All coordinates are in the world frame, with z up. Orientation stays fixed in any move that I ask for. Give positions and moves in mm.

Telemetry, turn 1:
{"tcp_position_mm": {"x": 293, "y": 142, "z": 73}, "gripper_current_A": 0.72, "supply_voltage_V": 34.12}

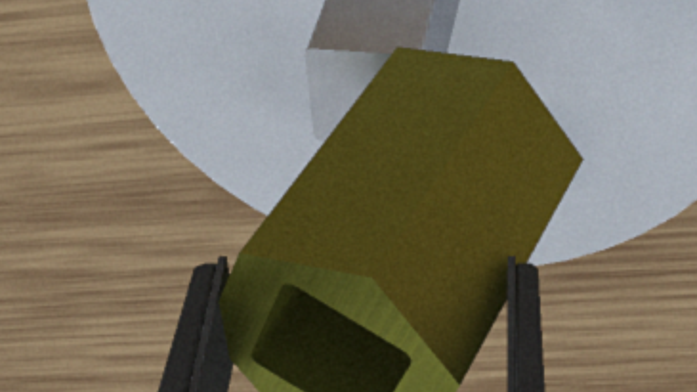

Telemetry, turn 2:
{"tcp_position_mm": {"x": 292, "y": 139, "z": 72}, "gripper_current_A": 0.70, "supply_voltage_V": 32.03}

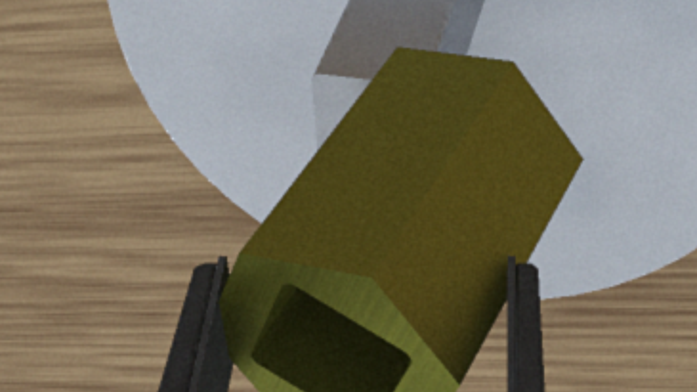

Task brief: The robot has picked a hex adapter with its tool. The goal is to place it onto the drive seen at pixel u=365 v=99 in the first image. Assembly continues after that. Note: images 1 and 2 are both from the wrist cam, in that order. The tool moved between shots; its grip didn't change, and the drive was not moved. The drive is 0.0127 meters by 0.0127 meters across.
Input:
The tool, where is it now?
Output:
{"x": 292, "y": 139, "z": 72}
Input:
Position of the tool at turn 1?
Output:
{"x": 293, "y": 142, "z": 73}
